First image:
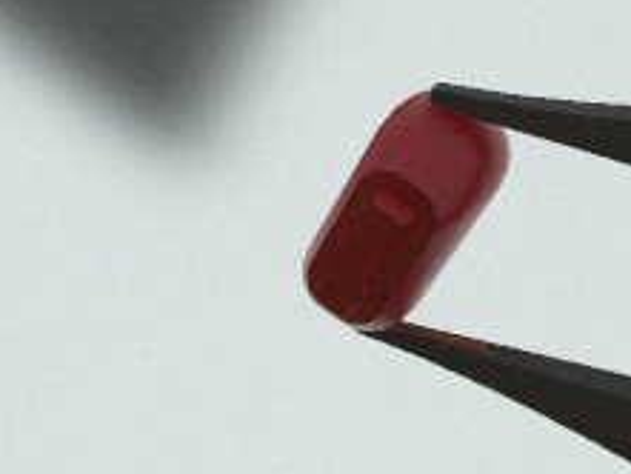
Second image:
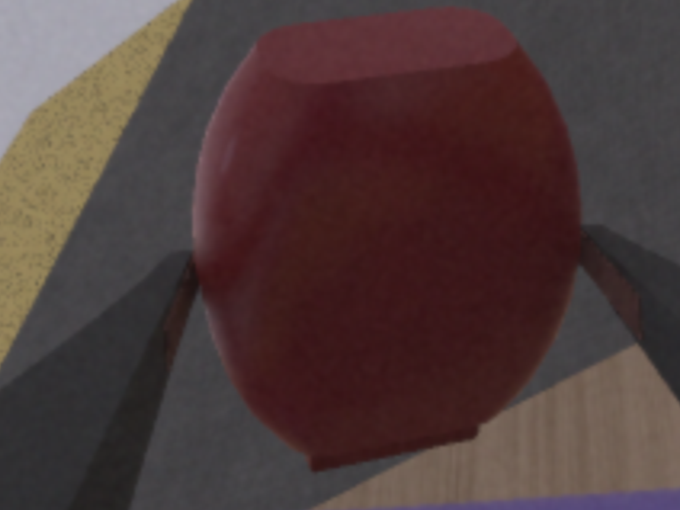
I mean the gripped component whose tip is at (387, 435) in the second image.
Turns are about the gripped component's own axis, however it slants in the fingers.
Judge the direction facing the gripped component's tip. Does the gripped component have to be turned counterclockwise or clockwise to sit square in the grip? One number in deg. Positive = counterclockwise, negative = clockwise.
13
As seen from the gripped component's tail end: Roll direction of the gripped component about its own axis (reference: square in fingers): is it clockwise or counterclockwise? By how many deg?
counterclockwise, 13°
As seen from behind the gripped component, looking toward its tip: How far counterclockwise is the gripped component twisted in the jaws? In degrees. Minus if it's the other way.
13
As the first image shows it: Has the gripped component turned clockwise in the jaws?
yes
